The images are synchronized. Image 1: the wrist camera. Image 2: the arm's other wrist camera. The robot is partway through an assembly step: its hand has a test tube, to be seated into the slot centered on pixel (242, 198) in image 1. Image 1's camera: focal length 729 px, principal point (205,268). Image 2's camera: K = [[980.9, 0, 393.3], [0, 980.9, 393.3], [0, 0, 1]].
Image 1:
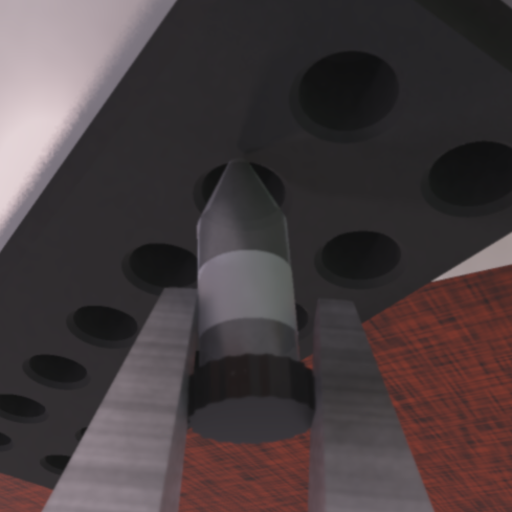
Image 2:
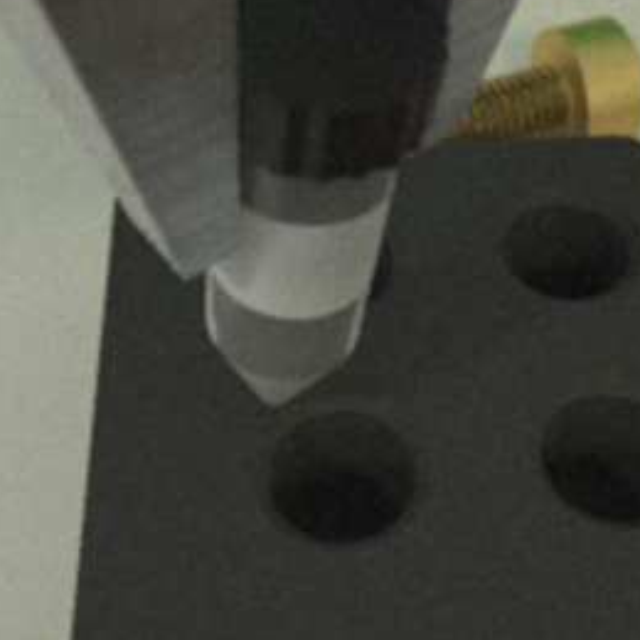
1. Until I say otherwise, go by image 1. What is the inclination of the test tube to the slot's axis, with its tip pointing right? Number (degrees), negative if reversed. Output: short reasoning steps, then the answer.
Tip at (238,165)
30 mm back along its center line: (247,329)
If it were straight, that would be at (221,318)
The difference has a component of 27.4 px right
At about 7.25 px/mm, that's 27.4 / 7.25 = 3.8 mm
Its tail end leans asin(3.8 / 30) = 7° that way, so its tip points left
Answer: -7
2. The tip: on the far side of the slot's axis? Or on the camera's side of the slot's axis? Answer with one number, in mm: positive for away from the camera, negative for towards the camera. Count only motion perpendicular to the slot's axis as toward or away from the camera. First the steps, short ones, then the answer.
Image 1: tip at (238,165), slot at (242,198)
Image 2: tip at (275,390), slot at (341,467)
Let g be the gap along the axis, d the offset away from image 1's camera, and s the offset to the right in image 1
s ≈ -1.3 mm
In image 1 it looks -5.2 mm out along the axis: 0.72 g + 0.69 d = -5.2
In image 2 it looks 8.1 mm out along the axis: 0.48 g - 0.76 d + 0.44 s = 8.1
Solving: g = 2.3 mm, d = -9.9 mm
Answer: -9.9
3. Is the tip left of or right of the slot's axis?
left
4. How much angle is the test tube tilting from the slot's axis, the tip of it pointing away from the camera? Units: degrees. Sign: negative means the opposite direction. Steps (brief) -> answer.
If it were straight, the test tube would be seen about 44° from end-on
It's seen about 49° from end-on
Its tail end leans 49 - 44 = 5° away from the camera, so its tip points towards the camera
Answer: -5
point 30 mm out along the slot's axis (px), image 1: (227,343)
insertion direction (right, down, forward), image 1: [0.11, -0.78, 0.61]
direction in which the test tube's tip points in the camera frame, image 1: [-0.02, -0.84, 0.54]
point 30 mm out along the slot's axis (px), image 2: (328,268)
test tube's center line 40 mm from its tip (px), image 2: (314,66)
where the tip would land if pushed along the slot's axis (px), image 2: (277,403)
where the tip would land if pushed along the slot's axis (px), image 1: (239,155)
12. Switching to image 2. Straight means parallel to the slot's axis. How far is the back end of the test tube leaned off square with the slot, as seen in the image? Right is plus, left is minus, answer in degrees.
9°
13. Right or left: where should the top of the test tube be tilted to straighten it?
left
